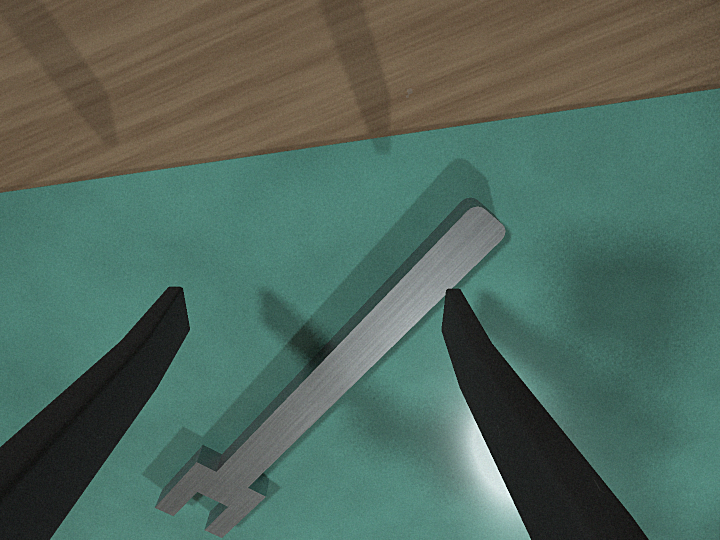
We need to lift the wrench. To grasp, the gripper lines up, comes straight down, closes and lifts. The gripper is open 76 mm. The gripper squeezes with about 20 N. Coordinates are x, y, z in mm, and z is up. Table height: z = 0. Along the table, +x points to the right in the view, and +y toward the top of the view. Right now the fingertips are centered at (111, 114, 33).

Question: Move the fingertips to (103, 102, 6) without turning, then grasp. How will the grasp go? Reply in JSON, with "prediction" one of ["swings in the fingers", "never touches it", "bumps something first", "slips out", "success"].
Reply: {"prediction": "bumps something first"}
